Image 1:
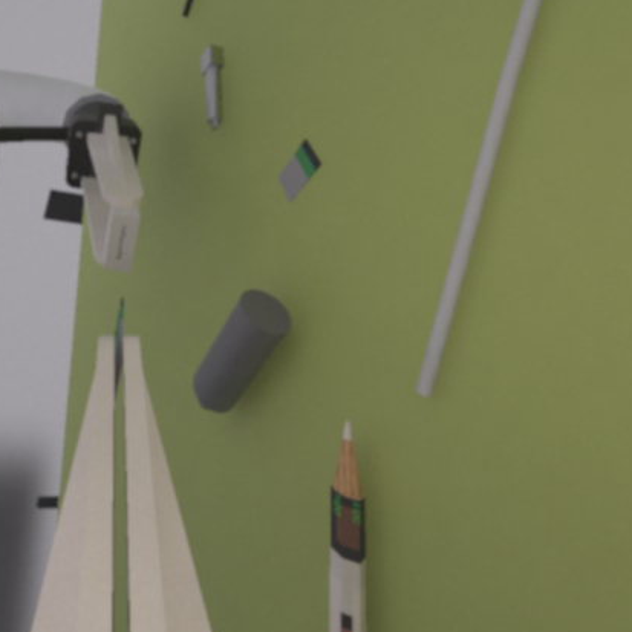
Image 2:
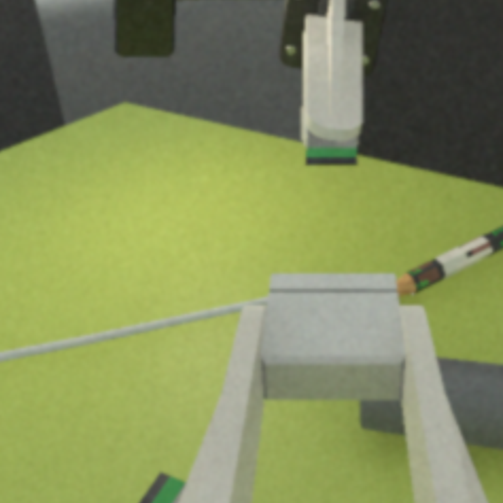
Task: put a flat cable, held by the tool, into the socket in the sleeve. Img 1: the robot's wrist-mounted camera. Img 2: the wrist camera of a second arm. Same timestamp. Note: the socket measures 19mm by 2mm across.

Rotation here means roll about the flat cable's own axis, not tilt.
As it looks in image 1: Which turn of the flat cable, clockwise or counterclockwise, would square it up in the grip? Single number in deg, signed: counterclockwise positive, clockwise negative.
9
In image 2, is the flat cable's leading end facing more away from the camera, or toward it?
toward
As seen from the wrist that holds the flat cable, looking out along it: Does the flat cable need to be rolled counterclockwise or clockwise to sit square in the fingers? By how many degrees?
9° counterclockwise
